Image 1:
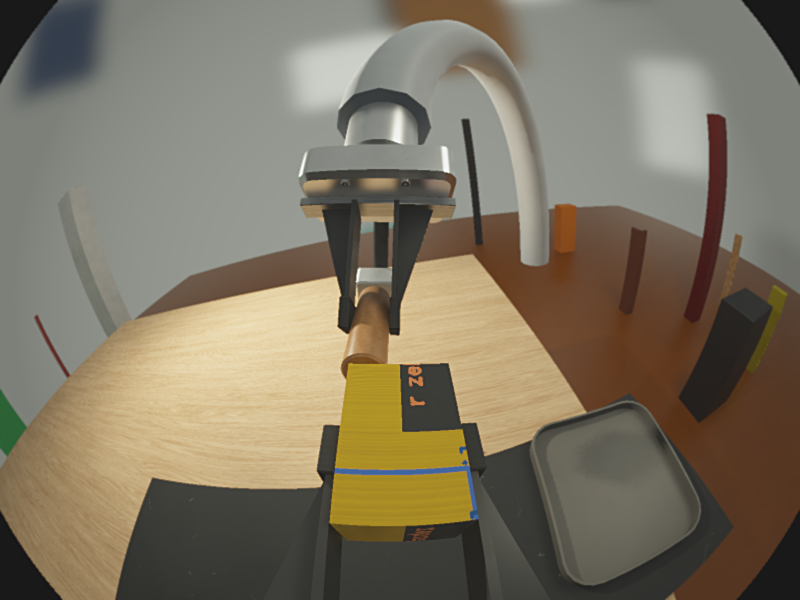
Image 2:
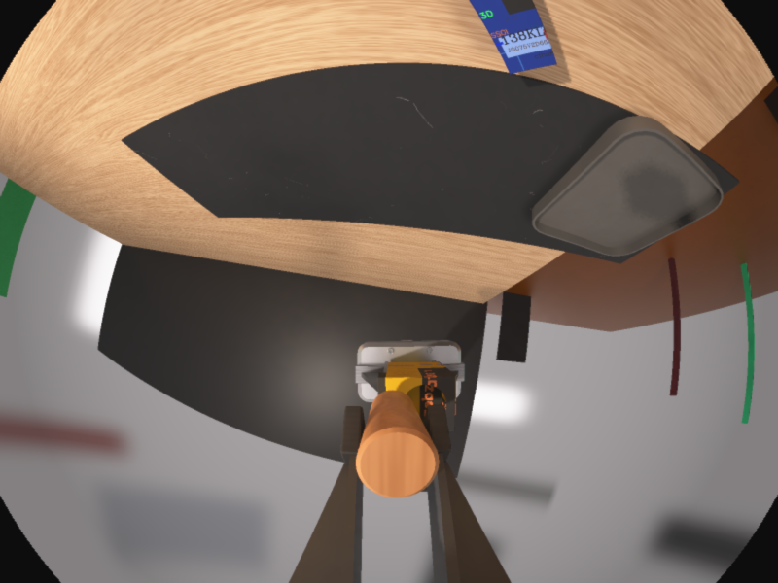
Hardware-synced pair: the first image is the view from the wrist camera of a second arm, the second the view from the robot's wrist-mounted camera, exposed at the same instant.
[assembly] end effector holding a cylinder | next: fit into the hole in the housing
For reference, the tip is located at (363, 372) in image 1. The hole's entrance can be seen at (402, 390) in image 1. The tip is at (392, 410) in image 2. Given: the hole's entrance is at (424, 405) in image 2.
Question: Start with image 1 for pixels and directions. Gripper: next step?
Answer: Tilt the cylinder's tail end 5° toward the viewer, pivoting on its tip. Shift the cylinder 15.9 mm to the right and 2.0 mm toward the viewer. Then slide it straight in.
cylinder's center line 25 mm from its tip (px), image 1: (368, 338)
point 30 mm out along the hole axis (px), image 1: (400, 340)
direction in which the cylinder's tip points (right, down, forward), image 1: [0.00, 0.46, -0.89]
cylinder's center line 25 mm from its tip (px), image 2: (393, 423)
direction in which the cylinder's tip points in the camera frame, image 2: [-0.01, 0.23, 0.97]
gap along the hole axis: 10.5 mm
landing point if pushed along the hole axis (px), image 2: (392, 403)
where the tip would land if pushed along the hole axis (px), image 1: (361, 392)
